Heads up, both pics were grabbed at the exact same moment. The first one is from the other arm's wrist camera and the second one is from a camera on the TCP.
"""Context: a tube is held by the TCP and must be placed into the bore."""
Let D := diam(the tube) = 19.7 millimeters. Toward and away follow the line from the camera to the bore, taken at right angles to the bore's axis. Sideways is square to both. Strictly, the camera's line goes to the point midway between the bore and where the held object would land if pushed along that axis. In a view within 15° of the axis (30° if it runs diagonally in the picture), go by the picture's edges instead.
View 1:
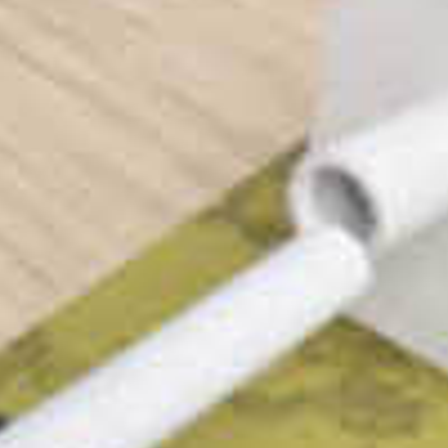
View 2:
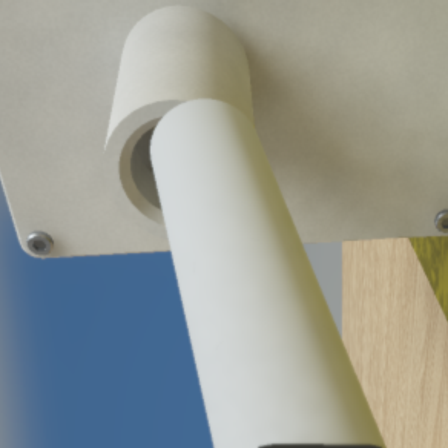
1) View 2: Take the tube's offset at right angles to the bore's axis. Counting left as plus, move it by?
4 mm

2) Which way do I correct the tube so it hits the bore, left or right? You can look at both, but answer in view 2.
left

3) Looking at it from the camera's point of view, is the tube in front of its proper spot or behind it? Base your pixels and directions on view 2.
front

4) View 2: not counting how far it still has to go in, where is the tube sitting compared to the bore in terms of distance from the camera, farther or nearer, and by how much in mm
nearer, 10 mm

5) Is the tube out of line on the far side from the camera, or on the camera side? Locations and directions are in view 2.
On the camera side, 10 mm.

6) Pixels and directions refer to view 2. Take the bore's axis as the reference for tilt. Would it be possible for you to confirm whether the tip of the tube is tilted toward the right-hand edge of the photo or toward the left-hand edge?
It is tilted toward the left-hand edge.
